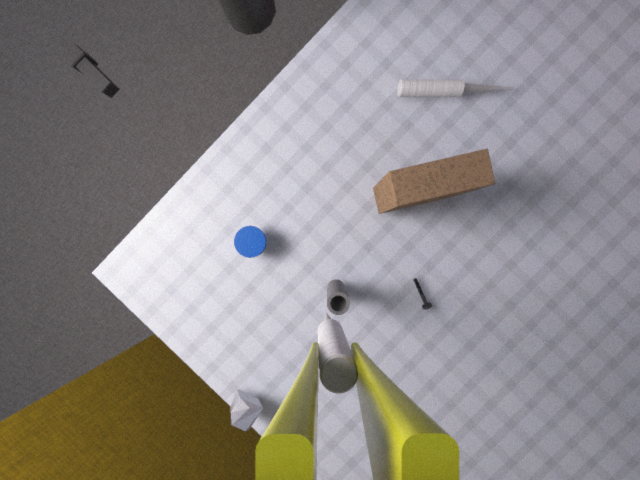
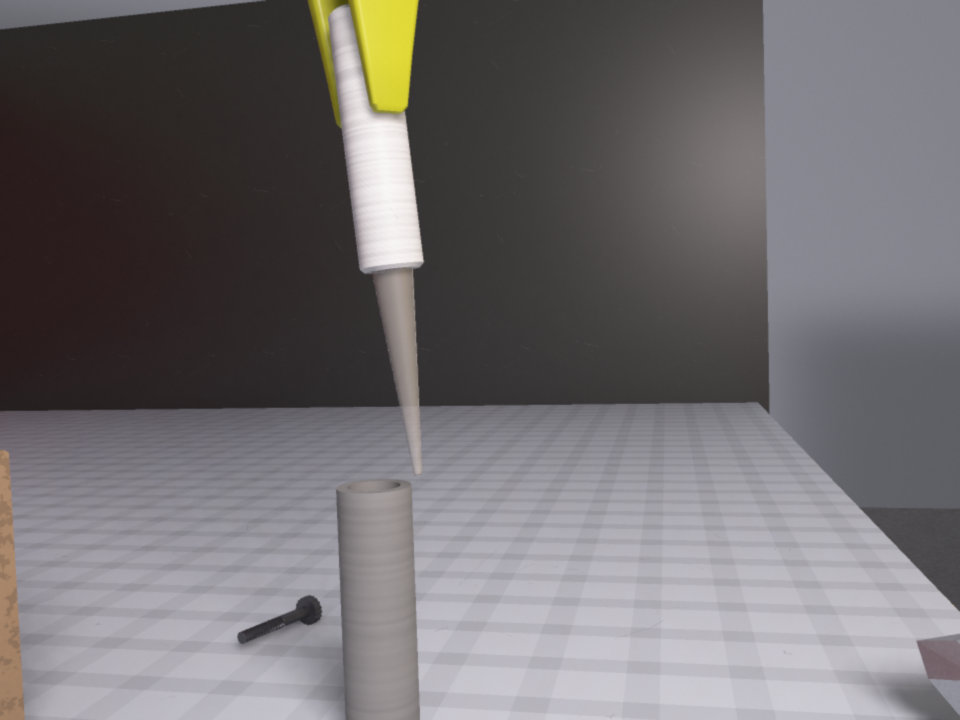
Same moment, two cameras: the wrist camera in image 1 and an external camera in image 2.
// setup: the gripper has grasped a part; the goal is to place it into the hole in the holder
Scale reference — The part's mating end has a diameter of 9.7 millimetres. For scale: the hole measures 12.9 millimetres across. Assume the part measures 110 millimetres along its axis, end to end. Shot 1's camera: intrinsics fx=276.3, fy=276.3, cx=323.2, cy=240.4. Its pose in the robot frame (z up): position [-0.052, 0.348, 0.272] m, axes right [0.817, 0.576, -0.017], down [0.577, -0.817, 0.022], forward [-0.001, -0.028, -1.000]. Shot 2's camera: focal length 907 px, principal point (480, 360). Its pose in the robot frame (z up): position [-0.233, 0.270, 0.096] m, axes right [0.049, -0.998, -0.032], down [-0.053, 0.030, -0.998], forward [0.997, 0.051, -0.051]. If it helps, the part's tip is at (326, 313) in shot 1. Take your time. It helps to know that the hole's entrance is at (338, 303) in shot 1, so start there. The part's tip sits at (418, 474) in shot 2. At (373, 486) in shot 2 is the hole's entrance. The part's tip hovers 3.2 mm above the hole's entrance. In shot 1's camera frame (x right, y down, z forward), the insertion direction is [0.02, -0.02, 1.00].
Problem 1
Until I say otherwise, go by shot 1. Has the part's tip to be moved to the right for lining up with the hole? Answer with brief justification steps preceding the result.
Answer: Tip at (326, 313), hole at (338, 303)
Gap along the axis ≈ 3.2 mm
Pushed straight in, it lands at (326, 312)
Its miss has a component of 11.7 px to the left
Scale that way ≈ 1.26 px/mm
Offset = 11.7 / 1.26 = 9.3 mm
Answer: Yes

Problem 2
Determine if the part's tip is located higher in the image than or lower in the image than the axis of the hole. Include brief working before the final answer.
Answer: Tip at (326, 313), hole at (338, 303)
Gap along the axis ≈ 3.2 mm
Pushed straight in, it lands at (326, 312)
Its miss has a component of 9.3 px toward the bottom of the picture
Scale that way ≈ 1.26 px/mm
Offset = 9.3 / 1.26 = 7.4 mm
Answer: Lower

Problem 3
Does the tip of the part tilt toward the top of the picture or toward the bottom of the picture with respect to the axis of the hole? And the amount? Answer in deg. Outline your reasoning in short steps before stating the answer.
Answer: Tip at (326, 313)
50 mm back along its center line: (330, 331)
If it were straight, that would be at (326, 337)
The difference has a component of 6.1 px toward the top of the picture
At about 1.65 px/mm, that's 6.1 / 1.65 = 3.7 mm
Its tail end leans asin(3.7 / 50) = 4° that way, so its tip points toward the bottom of the picture
Answer: Down, 4°
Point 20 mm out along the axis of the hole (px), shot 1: (339, 310)
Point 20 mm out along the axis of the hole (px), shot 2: (370, 404)
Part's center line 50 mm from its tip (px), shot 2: (391, 266)
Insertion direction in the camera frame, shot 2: [0.03, 1.00, 0.05]
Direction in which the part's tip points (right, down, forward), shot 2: [0.12, 0.99, 0.05]
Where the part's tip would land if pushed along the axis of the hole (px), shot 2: (418, 487)
